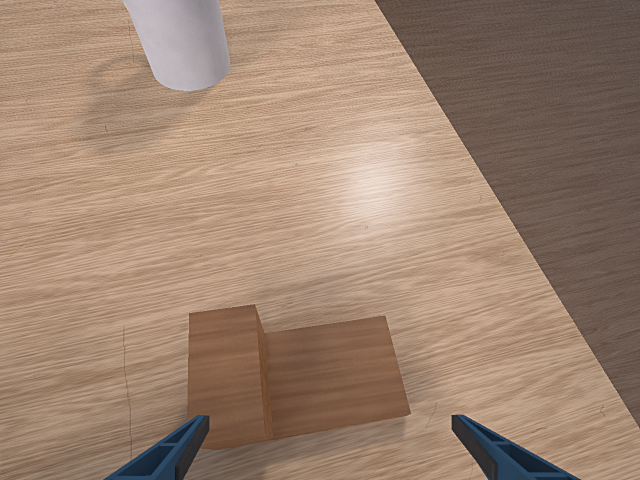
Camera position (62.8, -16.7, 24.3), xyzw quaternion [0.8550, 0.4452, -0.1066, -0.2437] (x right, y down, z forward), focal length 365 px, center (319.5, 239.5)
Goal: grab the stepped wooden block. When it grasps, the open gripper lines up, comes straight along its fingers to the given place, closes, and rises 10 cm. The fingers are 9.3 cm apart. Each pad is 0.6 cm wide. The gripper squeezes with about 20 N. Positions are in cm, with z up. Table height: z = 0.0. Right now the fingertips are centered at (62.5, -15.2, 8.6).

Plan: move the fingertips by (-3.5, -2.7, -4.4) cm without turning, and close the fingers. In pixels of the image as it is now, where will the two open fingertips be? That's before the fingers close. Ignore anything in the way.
(148, 400) and (334, 400)

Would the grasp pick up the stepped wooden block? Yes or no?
Yes
